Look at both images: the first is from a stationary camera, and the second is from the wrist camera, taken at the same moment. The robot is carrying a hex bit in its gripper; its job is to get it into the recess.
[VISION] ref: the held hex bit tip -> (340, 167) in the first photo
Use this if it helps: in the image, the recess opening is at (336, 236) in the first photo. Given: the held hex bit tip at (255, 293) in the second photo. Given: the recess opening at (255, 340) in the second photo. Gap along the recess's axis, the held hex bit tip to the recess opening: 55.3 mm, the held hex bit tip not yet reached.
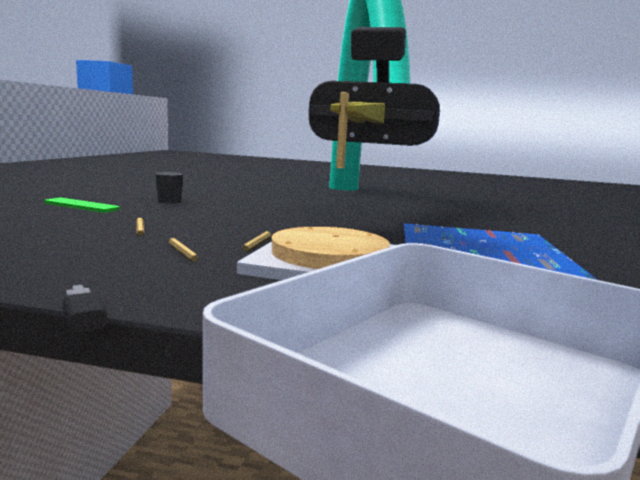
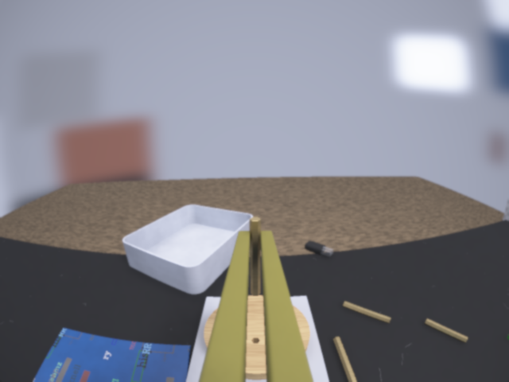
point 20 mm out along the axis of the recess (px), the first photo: (337, 211)
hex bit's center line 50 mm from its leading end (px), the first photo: (344, 101)
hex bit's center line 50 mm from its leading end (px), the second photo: (255, 229)
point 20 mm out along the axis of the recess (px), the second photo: (255, 325)
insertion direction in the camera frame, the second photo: [0.01, 0.96, 0.28]
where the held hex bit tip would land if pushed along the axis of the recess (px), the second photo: (255, 340)
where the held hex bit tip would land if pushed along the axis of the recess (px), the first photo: (335, 236)
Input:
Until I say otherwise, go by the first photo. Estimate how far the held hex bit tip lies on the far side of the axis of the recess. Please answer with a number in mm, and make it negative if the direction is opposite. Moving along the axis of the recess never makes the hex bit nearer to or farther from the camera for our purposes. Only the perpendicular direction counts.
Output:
0
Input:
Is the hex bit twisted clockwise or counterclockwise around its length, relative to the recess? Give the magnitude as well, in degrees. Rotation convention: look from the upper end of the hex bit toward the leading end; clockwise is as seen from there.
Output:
Hard to tell from this view: somewhere between 19.0° clockwise and 19.0° counterclockwise. A closer look or another angle would help.
